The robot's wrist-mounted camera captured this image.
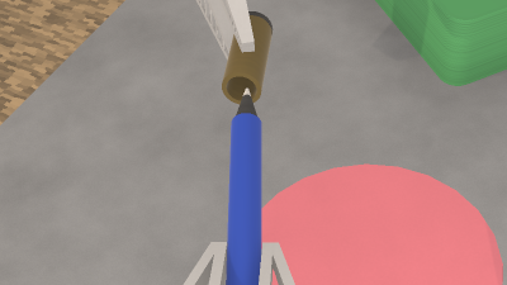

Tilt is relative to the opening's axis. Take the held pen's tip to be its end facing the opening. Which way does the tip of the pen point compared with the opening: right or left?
Left
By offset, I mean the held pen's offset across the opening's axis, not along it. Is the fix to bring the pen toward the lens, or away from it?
Away from the lens, 5.0 mm.
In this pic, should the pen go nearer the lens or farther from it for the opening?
Farther
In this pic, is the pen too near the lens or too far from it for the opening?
Too near
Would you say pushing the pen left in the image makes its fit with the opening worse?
No
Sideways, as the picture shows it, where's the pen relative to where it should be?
Too far right
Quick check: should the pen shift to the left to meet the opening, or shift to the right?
It should shift to the left.
